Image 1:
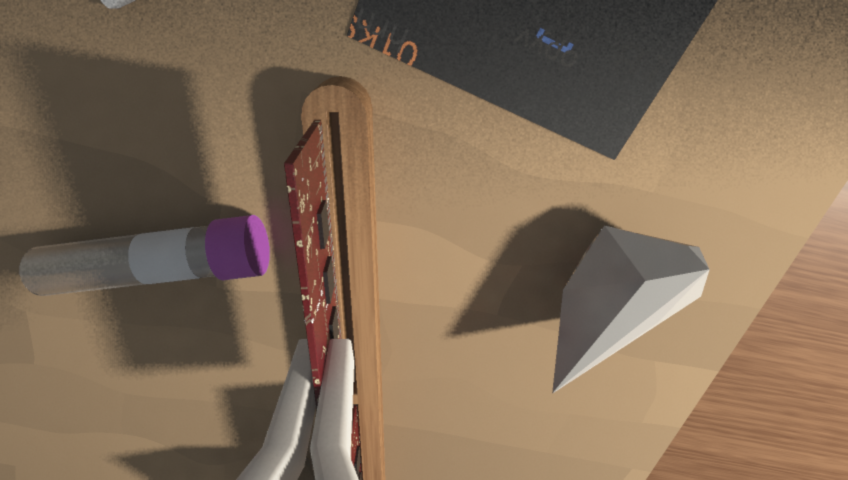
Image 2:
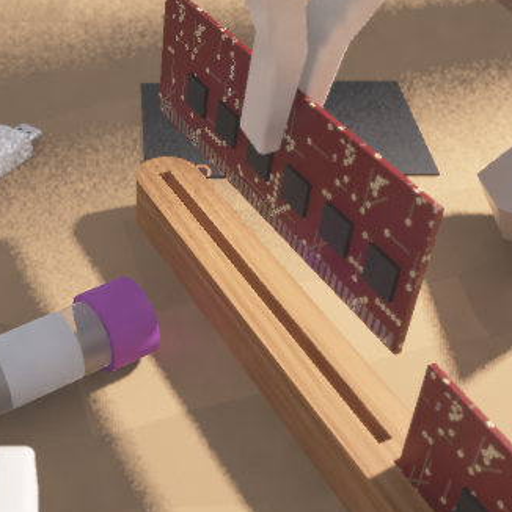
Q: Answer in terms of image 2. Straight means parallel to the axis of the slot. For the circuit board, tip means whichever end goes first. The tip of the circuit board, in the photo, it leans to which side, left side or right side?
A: left
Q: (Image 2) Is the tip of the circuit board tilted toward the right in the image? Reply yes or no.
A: no
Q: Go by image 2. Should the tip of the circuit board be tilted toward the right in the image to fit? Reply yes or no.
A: yes
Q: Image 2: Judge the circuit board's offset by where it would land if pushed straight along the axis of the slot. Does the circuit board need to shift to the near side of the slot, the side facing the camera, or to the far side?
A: near
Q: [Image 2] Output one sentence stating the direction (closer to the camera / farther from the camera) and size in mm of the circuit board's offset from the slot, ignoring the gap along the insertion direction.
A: The circuit board is 3 mm farther from the camera.
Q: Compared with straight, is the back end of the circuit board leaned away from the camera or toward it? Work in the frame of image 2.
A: Away from the camera
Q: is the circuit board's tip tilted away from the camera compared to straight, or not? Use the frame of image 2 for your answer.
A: no
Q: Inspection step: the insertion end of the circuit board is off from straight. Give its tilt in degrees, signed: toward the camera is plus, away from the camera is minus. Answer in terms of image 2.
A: 2°
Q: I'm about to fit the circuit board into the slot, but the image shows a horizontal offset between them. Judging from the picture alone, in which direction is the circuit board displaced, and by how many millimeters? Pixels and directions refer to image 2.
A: Left, 1 mm.
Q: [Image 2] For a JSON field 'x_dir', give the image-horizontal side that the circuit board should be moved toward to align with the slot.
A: right
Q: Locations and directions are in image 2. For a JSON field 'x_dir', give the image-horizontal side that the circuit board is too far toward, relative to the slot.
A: left
